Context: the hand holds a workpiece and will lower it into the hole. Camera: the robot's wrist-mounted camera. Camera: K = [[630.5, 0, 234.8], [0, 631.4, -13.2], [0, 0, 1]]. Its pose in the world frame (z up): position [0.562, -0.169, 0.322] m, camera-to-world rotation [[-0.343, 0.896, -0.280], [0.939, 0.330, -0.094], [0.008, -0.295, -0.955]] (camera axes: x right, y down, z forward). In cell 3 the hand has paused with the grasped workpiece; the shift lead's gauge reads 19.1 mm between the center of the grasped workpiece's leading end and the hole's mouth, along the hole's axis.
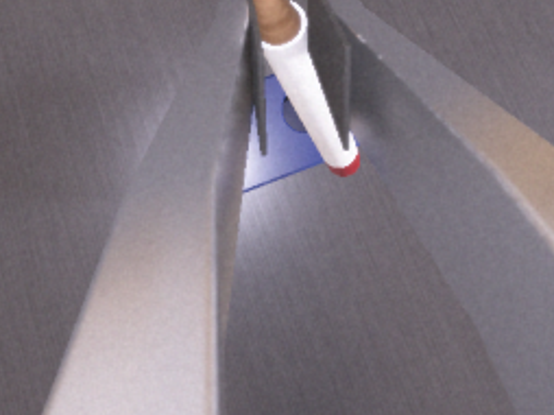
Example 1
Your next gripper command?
Tilt the workpiece's tail end 16 deg right and 13 deg down in the image, pivoting on its leading end. Move the workpiece 12 mm left and 21 mm up in the image. Then push it straight in.
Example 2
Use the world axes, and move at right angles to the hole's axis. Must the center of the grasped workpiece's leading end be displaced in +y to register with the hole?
no
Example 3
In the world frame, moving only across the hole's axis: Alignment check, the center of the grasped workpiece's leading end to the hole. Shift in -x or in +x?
-x
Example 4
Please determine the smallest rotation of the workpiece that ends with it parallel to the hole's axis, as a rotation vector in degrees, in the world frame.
[-20, 7, 0]
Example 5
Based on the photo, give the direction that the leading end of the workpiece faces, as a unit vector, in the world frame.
[0.12, 0.34, -0.93]
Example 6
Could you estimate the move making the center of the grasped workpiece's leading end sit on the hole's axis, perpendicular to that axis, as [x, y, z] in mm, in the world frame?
[-15.4, -18.0, 0.0]
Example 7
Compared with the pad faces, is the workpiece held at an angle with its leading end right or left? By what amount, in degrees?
15 deg right
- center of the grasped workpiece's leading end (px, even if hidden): [343, 160]
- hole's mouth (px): [304, 109]
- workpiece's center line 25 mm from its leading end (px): [333, 140]
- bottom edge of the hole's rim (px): [305, 132]
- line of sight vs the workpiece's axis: 16 deg
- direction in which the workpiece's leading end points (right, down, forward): [0.27, 0.50, 0.83]
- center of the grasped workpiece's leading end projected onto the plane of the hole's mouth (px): [335, 162]
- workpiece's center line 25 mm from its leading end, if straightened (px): [356, 157]
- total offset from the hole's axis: 24 mm
